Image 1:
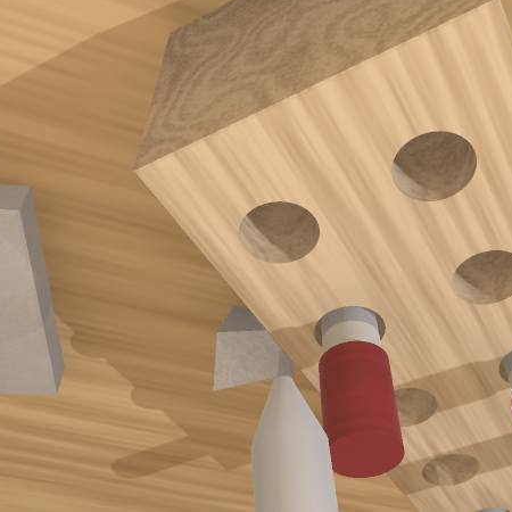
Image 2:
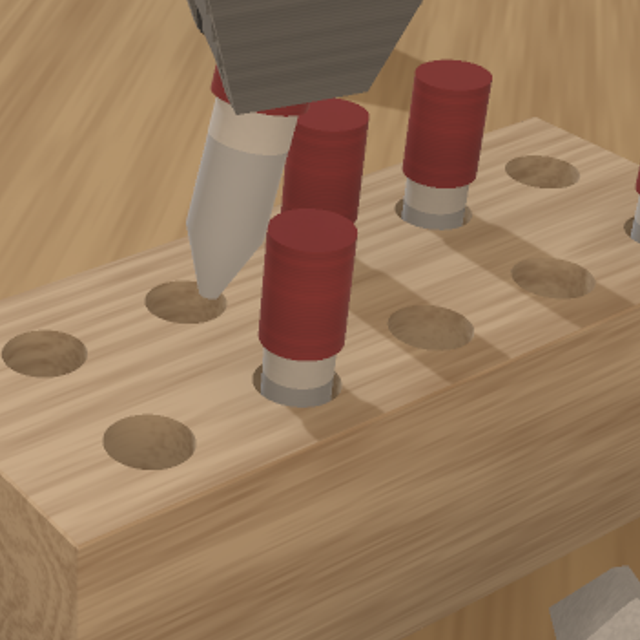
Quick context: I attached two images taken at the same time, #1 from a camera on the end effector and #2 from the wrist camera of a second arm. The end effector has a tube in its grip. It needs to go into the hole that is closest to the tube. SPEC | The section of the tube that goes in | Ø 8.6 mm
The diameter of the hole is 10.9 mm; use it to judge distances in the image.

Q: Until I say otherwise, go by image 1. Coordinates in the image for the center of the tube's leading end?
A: (282, 380)

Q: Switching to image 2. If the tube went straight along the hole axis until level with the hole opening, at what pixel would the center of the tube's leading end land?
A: (199, 438)

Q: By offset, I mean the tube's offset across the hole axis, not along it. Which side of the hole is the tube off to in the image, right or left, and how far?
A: Right, 5.8 mm

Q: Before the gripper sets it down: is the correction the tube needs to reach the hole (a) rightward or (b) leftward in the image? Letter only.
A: b

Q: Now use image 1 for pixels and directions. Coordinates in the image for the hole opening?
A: (279, 233)

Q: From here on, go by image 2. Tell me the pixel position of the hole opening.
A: (149, 441)

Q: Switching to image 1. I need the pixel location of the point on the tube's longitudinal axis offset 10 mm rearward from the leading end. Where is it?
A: (291, 464)

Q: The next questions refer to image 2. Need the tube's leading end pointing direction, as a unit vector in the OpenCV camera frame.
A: [-0.17, 0.87, 0.47]

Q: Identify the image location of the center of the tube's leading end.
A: (208, 294)

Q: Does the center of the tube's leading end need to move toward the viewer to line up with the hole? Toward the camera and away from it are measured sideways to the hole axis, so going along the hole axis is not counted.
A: yes

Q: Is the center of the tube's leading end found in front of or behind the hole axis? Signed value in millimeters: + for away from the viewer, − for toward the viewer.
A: +1.2

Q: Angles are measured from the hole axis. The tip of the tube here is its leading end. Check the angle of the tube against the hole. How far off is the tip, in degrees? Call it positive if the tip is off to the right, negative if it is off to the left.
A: -10°

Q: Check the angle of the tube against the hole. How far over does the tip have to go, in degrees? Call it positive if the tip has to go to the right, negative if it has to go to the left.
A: +10°

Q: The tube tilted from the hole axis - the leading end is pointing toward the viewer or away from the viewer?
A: toward

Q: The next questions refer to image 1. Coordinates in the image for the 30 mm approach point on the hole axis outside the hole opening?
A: (282, 427)

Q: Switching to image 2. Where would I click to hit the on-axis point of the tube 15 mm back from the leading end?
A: (241, 168)

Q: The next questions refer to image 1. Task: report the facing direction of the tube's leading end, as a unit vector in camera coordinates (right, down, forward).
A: [-0.13, -0.75, 0.65]

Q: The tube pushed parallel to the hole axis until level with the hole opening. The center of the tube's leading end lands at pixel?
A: (280, 265)
